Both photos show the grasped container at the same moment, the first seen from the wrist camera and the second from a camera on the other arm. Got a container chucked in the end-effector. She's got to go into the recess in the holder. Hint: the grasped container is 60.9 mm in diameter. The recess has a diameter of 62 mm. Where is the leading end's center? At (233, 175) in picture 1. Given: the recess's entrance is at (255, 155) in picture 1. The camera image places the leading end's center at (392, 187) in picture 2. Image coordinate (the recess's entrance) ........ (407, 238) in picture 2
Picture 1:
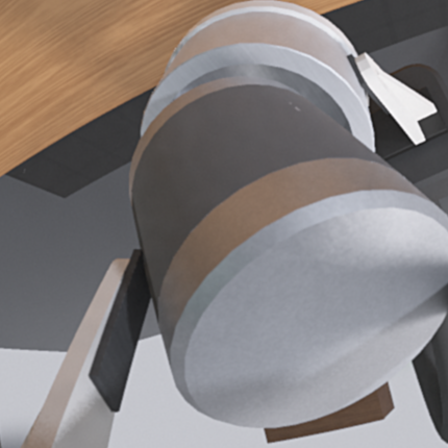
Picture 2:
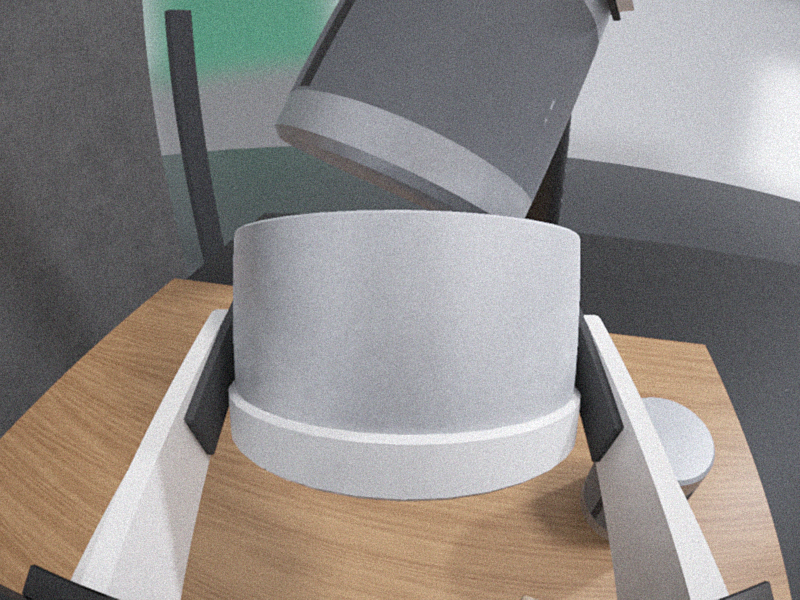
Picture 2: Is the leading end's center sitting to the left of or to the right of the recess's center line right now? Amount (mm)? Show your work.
Leading end at (392, 187), recess at (407, 238)
Gap along the axis ≈ 12.3 mm
Pushed straight in, it lands at (391, 239)
Its miss has a component of 15.8 px to the left
Scale that way ≈ 4.45 px/mm
Offset = 15.8 / 4.45 = 3.6 mm
=> 3.6 mm left

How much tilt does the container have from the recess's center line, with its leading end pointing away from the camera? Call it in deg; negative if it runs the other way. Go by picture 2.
9

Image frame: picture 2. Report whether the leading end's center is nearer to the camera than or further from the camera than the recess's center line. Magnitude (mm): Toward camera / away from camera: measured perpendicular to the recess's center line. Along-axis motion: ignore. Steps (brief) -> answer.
Picture 2: leading end at (392, 187), recess at (407, 238)
Picture 1: leading end at (233, 175), recess at (255, 155)
Let g be the gap along the axis, d the offset away from picture 2's camera, and s the offset to the right in picture 2
s ≈ -3.6 mm
In picture 2 it looks 11.8 mm out along the axis: 0.99 g - 0.1 d = 11.8
In picture 1 it looks -5.3 mm across the axis (right is positive): -0.71 d + 0.7 s = -5.3
Solving: g = 12.3 mm, d = 3.9 mm
=> 3.9 mm further

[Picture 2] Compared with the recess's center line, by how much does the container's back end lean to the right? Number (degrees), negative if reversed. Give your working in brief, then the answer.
Leading end at (392, 187)
50 mm back along its center line: (477, 13)
If it were straight, that would be at (395, 10)
The difference has a component of 79.9 px to the right
At about 3.93 px/mm, that's 79.9 / 3.93 = 20.3 mm
Its back end leans asin(20.3 / 50) = 24° that way, so its leading end points to the left
=> 24

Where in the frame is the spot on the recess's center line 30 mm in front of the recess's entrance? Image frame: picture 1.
(244, 220)

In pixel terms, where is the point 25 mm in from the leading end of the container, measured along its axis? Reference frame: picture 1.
(262, 222)

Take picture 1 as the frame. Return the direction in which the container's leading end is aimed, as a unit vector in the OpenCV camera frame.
[-0.38, -0.59, 0.72]

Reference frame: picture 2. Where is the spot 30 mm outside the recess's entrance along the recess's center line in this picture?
(408, 111)

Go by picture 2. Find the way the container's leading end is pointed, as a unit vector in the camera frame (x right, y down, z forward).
[-0.42, 0.89, 0.18]

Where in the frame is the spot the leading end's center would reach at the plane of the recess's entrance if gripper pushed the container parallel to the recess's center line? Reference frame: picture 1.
(238, 151)

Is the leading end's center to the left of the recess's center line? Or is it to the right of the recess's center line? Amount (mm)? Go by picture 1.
5.3 mm left

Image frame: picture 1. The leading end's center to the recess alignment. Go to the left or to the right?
Right
